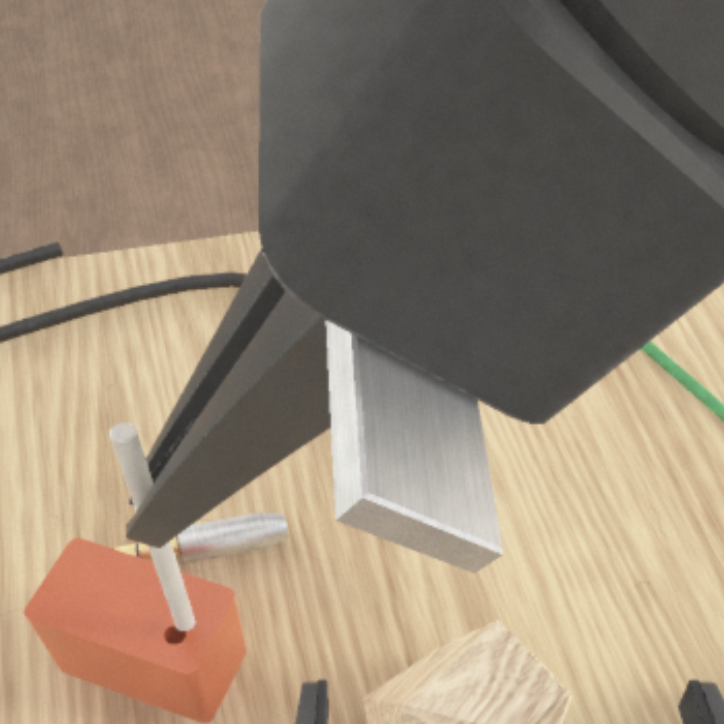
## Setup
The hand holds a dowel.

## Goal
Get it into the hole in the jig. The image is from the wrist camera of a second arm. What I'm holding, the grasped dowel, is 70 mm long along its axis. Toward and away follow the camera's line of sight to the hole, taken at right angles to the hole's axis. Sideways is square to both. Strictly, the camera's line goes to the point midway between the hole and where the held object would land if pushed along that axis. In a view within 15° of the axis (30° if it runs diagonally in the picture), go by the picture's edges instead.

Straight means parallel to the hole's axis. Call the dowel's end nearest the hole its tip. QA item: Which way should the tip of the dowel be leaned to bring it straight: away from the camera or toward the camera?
The tip should be leaned 2° away from the camera.

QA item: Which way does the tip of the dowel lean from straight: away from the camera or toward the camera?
The tip leans 2° toward the camera.

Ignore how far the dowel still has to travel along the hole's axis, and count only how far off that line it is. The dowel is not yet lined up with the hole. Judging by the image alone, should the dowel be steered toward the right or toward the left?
Toward the left
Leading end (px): (185, 623)
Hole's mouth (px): (174, 634)
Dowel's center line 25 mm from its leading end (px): (167, 567)
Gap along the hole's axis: 0.40 cm
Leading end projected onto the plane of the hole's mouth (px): (187, 631)
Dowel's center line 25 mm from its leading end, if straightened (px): (167, 570)
